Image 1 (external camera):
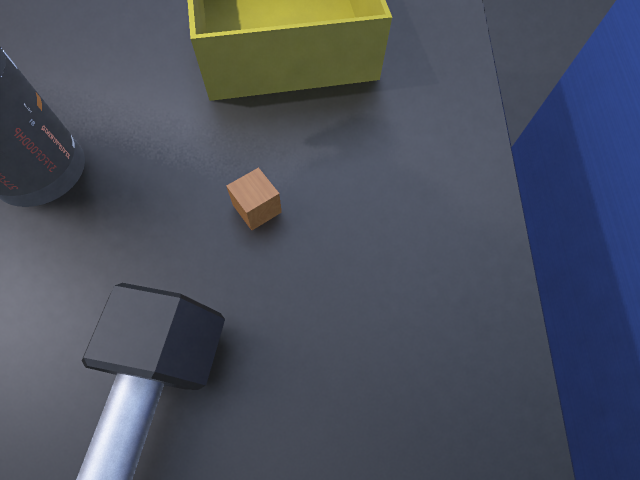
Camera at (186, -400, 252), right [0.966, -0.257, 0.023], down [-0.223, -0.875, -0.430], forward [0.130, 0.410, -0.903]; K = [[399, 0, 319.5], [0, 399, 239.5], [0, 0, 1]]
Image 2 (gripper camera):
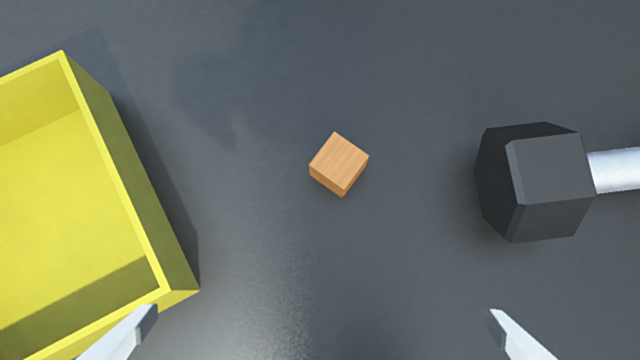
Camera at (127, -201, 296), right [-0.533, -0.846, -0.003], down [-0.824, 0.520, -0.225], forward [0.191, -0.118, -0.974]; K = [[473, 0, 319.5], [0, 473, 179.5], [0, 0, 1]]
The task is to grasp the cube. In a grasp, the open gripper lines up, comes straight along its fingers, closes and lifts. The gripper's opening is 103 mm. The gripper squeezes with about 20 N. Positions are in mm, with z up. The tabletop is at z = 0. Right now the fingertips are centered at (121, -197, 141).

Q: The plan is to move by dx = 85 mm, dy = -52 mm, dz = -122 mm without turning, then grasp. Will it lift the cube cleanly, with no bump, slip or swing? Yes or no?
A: No
